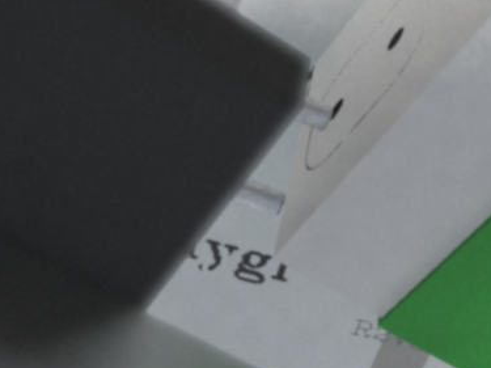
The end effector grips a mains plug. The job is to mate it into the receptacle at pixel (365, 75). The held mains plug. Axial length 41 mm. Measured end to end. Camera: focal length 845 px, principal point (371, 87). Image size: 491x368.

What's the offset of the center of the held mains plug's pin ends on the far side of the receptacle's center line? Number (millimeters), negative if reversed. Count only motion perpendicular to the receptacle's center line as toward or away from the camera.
-11.7

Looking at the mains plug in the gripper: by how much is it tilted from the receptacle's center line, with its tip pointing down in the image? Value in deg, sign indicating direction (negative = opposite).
-8

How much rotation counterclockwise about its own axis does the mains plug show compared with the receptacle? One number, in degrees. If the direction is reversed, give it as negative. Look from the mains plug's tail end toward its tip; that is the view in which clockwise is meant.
5

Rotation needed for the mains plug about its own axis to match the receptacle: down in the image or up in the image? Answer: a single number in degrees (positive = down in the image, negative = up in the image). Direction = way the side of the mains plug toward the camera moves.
5

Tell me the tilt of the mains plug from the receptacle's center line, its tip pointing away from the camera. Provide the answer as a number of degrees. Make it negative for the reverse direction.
-5

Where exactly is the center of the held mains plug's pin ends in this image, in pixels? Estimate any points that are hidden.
(304, 163)

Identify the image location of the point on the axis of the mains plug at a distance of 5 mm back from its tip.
(276, 152)

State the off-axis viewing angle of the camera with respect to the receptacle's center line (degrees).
75°

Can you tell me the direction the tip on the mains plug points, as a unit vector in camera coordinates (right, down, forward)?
[0.90, 0.40, 0.20]

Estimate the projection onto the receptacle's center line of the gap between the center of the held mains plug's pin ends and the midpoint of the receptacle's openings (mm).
4.1 mm

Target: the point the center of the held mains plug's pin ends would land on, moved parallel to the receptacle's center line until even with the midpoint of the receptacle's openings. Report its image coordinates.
(324, 175)

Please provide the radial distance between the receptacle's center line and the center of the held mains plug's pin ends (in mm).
22.2 mm
